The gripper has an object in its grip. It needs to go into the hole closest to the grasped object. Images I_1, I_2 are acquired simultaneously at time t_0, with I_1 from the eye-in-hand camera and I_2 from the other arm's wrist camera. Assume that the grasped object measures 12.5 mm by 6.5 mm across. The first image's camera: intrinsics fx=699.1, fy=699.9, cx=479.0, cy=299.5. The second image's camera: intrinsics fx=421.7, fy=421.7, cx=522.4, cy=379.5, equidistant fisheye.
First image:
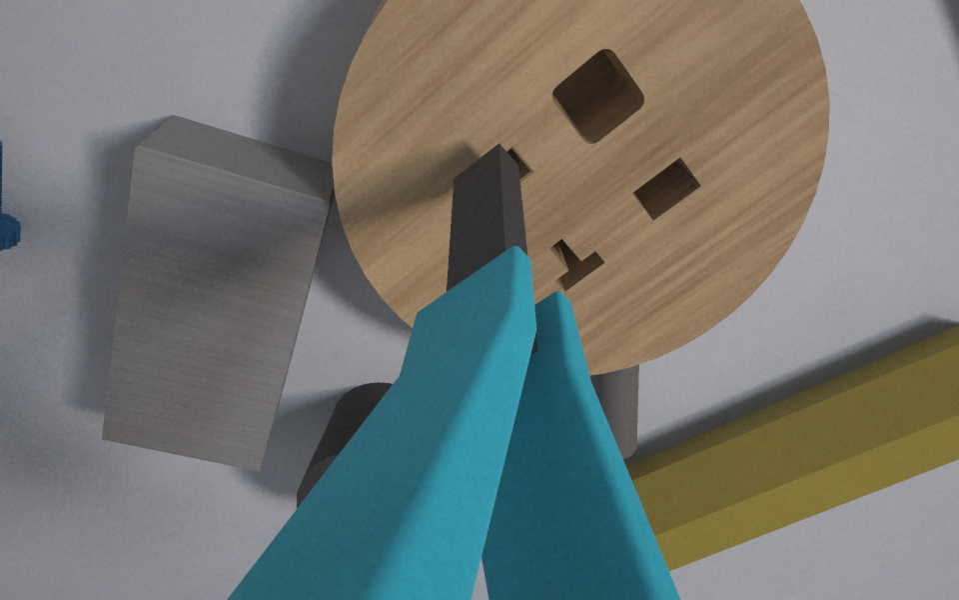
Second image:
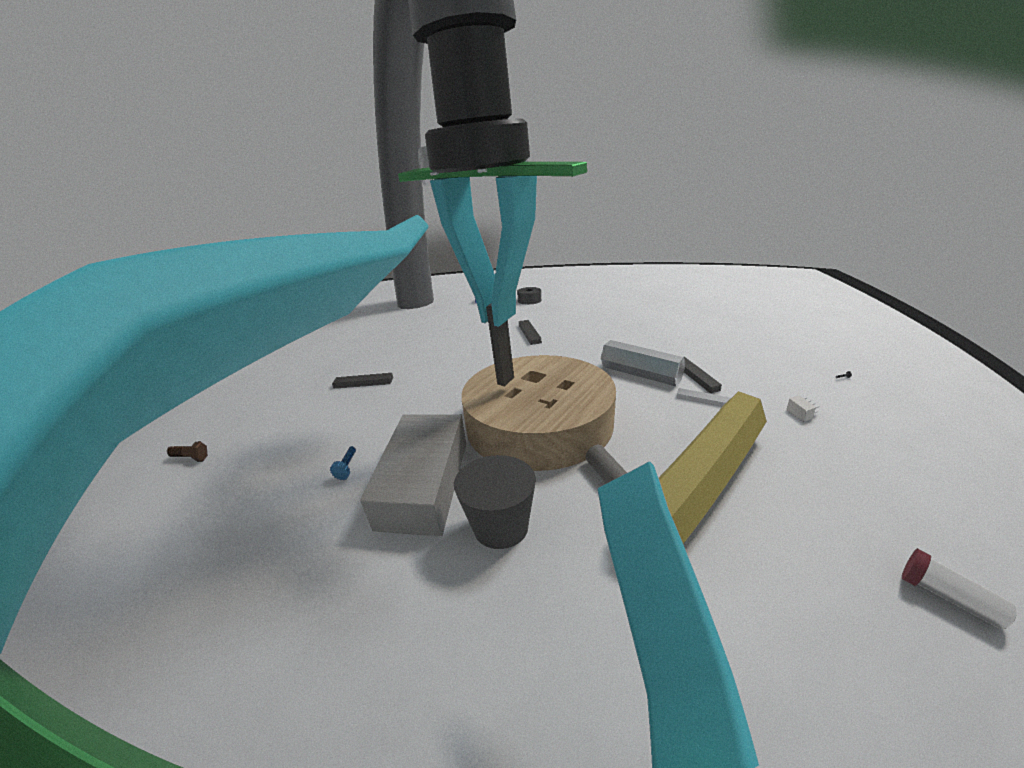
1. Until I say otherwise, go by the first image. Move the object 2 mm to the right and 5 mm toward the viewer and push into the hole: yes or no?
No. That move goes the wrong way. Swing the object's tail end 5° to the right and 5° toward the viewer, pivoting on its tip. Shift the object 2 mm to the right and 5 mm away from the viewer. Then slide it straight in.
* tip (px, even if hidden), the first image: (485, 170)
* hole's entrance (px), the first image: (498, 178)
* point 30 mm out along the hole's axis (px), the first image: (512, 234)
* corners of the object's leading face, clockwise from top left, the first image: (458, 177), (498, 146), (513, 163), (473, 192)
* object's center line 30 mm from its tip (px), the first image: (487, 243)
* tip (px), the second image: (506, 381)
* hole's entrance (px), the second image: (513, 392)
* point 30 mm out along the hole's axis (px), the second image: (510, 354)
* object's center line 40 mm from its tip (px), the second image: (499, 332)
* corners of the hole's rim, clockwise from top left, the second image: (503, 395), (514, 387), (522, 389), (511, 398)
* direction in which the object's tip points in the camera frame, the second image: [0.08, 0.82, 0.57]
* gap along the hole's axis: 7 mm
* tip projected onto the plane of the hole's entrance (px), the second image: (506, 390)
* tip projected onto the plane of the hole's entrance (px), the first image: (483, 159)
